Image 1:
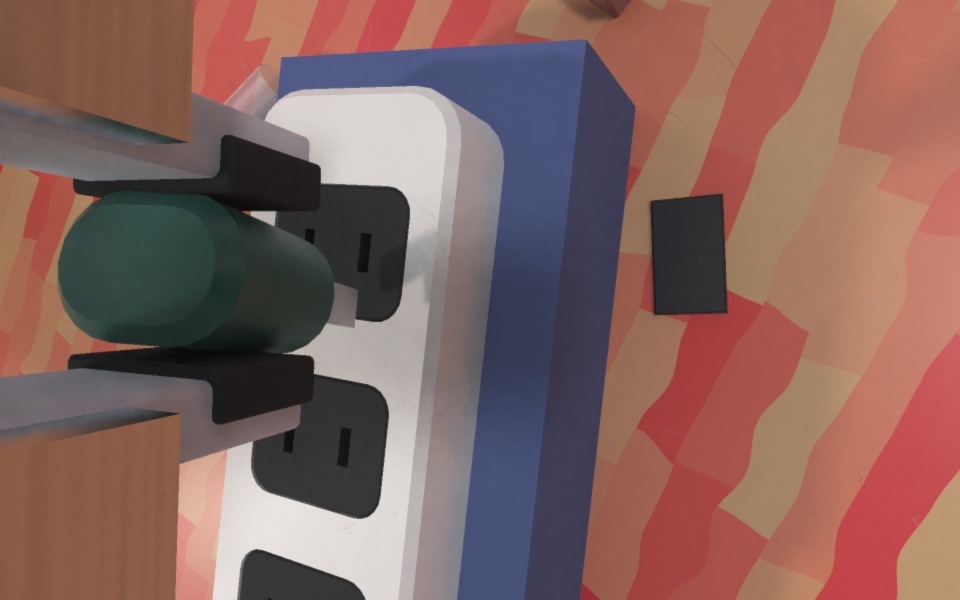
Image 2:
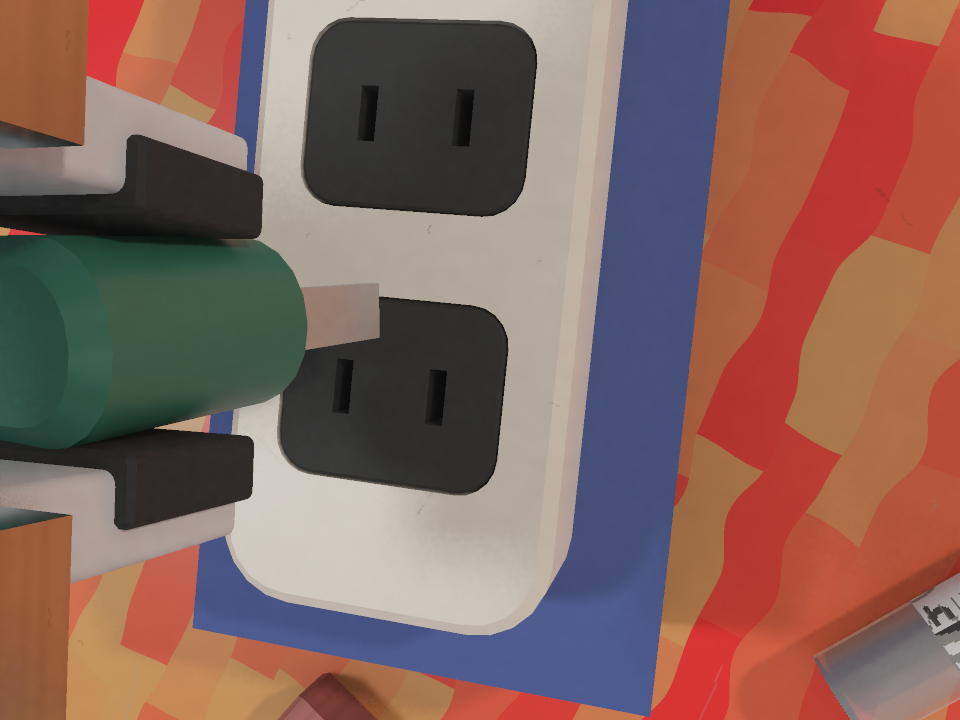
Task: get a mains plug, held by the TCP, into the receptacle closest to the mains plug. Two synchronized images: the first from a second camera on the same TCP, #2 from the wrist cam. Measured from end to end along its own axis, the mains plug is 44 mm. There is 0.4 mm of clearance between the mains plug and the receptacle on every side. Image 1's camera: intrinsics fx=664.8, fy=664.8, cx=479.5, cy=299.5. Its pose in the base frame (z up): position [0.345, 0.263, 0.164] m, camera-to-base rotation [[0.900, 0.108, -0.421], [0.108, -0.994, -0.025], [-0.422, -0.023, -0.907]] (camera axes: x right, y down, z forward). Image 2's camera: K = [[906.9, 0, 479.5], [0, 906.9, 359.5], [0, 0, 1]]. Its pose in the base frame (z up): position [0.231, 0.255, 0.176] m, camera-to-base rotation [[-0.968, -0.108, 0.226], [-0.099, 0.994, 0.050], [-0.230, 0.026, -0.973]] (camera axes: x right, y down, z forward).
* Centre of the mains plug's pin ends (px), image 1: [317, 306]
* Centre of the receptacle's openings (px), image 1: [335, 250]
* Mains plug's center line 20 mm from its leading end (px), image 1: [255, 292]
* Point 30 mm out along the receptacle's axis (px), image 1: [206, 230]
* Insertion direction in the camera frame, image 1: [0.42, 0.02, 0.91]
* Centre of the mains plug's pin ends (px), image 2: [330, 308]
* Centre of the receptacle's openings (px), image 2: [388, 391]
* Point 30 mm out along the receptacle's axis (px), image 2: [287, 410]
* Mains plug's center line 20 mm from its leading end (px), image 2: [210, 321]
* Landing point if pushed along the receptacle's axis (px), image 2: [360, 310]
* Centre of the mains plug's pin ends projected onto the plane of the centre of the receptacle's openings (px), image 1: [352, 307]
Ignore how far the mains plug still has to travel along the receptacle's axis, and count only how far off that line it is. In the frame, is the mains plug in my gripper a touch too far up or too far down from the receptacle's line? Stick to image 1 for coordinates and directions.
down
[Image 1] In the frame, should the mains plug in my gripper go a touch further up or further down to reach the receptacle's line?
up
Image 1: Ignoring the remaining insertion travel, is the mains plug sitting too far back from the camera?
No.
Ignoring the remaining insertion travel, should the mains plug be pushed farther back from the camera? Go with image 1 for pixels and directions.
Yes.
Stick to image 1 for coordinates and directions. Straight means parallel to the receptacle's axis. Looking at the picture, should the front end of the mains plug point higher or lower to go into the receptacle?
higher
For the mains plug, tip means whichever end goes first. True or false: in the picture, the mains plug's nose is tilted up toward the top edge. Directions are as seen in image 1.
False
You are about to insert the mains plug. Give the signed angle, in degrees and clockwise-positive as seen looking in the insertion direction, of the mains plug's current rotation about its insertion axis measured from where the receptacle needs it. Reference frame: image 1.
-3.9°
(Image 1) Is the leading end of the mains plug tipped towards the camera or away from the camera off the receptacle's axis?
Away
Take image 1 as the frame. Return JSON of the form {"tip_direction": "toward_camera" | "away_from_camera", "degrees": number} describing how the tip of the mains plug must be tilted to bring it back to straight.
{"tip_direction": "toward_camera", "degrees": 13.5}
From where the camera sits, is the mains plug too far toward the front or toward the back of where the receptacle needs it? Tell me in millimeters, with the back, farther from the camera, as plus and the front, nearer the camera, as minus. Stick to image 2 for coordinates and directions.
+3 mm
